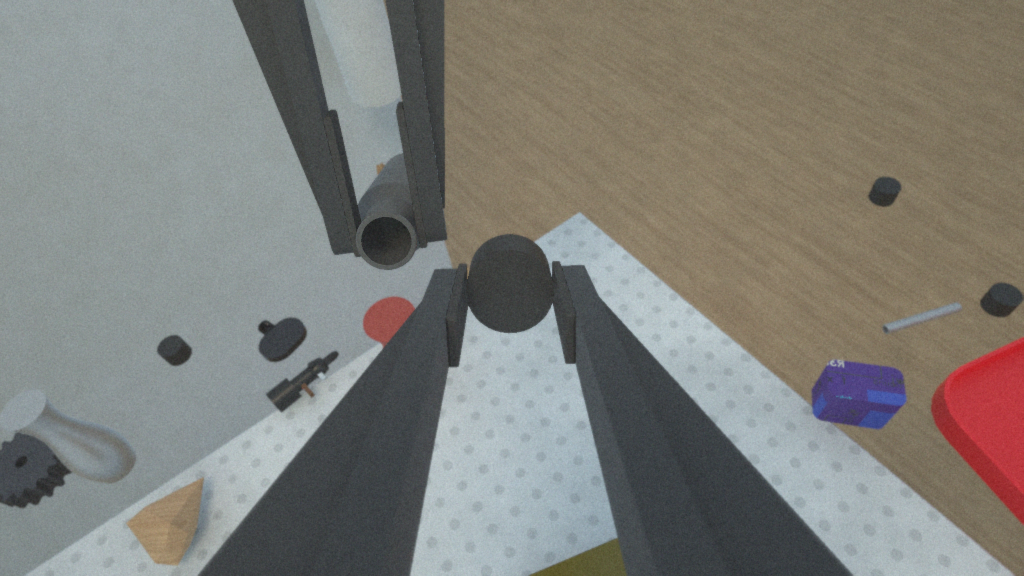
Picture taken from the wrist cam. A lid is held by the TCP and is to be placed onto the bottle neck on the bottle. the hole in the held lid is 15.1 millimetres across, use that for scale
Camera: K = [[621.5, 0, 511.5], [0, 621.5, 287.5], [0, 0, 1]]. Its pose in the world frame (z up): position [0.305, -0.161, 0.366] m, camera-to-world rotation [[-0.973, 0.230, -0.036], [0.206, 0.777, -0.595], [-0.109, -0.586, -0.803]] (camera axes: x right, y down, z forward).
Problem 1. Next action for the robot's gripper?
Tilt the lid's tail end 5° right, pivoting on its leading end. Move the lid 27.2 mm left and 7.5 mm up in the image. Then push it straight on.
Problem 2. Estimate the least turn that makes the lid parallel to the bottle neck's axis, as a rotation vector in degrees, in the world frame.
[0, -3, 5]
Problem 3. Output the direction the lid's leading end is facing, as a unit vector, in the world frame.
[-0.10, -0.82, -0.57]
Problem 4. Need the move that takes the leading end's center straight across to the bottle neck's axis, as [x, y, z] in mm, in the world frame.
[25.0, -7.4, 10.7]
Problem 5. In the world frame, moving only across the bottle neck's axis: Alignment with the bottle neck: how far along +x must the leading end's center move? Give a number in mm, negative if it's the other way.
+25.0
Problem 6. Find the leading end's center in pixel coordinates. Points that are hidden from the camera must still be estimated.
[509, 272]
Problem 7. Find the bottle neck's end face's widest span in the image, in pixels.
62 px
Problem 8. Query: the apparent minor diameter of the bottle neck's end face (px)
58 px
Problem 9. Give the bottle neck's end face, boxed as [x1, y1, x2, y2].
[355, 211, 416, 270]
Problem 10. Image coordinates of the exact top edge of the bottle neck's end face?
[384, 211]
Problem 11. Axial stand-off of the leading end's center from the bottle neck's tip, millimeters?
Unclear when looking along the axis: probably 0 to 6 mm. A look from the side would help.
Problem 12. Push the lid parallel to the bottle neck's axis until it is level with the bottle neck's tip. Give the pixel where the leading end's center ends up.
[508, 270]
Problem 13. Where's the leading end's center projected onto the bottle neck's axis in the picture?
[385, 243]
